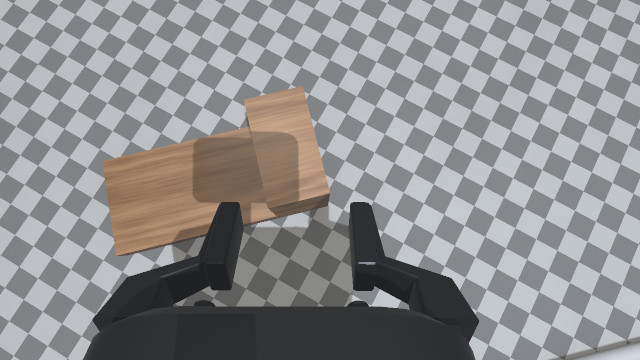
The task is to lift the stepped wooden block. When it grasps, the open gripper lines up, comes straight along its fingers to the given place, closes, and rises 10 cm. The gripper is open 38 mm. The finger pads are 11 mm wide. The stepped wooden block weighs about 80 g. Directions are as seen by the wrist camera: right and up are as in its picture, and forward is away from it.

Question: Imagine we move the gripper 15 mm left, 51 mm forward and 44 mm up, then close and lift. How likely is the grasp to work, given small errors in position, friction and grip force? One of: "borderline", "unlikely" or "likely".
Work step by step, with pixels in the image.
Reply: Open fingertips: [231, 114] and [309, 115]
Their height above the table: 48 mm
Way in: a finger hits the stepped wooden block at [316, 139].
Answer: unlikely

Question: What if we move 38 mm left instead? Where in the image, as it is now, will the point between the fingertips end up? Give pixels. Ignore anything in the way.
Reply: [187, 215]

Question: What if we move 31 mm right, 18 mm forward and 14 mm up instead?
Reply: [375, 177]
